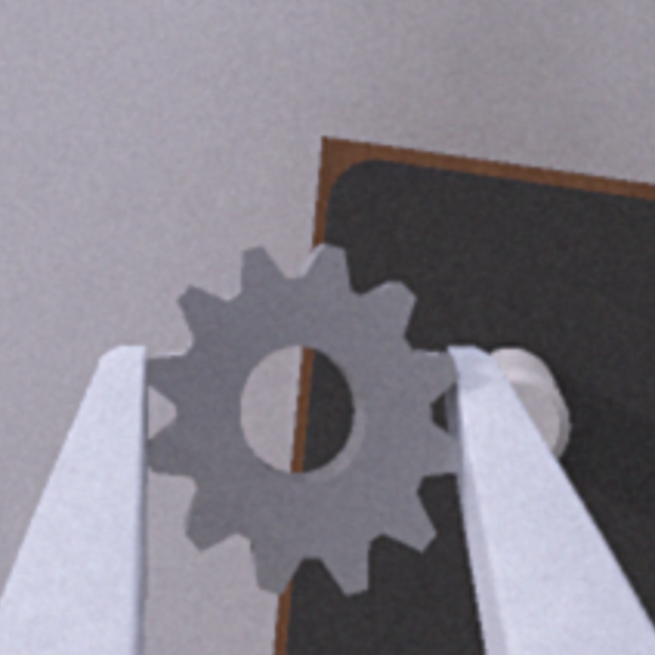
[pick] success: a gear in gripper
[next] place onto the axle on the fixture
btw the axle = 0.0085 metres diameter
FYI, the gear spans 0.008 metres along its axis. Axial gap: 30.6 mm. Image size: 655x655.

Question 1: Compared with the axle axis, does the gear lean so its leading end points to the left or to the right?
Left

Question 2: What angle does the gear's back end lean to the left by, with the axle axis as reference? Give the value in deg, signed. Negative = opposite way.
-10

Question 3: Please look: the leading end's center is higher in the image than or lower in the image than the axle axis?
Higher

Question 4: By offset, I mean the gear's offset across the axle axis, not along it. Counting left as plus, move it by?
-17 mm
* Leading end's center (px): [295, 407]
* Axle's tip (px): [520, 421]
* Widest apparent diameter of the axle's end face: 84 px
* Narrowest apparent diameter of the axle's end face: 74 px
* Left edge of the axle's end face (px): [482, 420]
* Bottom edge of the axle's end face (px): [524, 462]
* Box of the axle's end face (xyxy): [482, 381, 559, 462]
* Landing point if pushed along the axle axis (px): [328, 376]
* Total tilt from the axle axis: 10°
